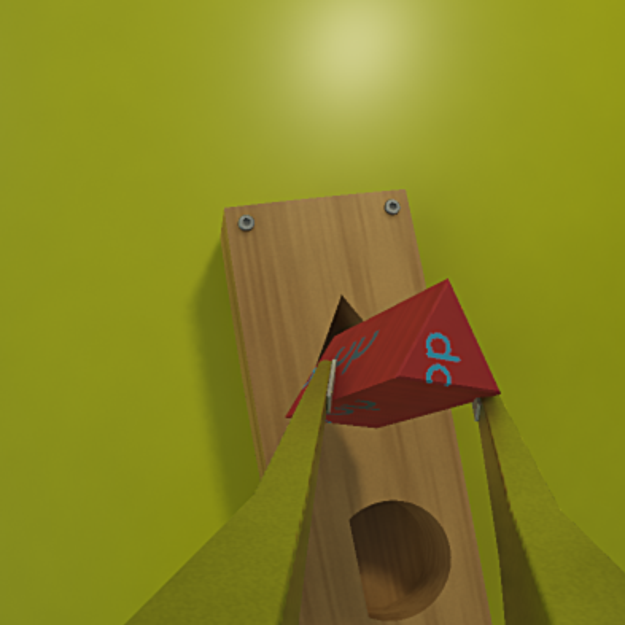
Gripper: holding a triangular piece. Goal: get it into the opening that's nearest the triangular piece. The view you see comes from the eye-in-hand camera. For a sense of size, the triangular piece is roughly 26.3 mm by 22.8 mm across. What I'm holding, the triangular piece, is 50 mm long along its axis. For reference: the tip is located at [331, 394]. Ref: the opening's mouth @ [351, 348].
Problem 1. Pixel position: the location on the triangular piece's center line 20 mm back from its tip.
[372, 378]
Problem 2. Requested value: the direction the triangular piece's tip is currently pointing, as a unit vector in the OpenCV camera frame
[-0.53, 0.26, 0.81]
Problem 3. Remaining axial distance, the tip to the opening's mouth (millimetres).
12.8 mm
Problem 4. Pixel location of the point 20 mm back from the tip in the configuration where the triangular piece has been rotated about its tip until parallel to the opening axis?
[348, 385]
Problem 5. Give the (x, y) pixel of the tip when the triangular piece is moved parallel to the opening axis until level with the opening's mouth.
[323, 399]
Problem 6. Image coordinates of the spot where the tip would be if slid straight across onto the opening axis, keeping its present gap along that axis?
[362, 340]
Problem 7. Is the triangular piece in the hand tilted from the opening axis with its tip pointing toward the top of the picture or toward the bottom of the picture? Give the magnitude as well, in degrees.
5° down
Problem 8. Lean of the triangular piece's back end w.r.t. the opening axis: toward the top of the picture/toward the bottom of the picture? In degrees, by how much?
5° up
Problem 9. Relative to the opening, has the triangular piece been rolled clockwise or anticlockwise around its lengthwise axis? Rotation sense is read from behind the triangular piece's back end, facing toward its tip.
clockwise
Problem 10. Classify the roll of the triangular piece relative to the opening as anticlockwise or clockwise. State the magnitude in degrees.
14° clockwise
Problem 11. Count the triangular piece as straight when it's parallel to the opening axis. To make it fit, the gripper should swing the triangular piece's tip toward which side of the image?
Right
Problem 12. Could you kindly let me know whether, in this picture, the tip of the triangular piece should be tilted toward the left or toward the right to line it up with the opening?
The tip should be tilted toward the right.
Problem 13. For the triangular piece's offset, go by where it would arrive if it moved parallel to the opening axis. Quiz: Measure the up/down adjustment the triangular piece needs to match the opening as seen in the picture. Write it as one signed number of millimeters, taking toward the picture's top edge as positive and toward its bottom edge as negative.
+14.2 mm
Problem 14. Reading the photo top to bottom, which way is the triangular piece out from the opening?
Toward the bottom
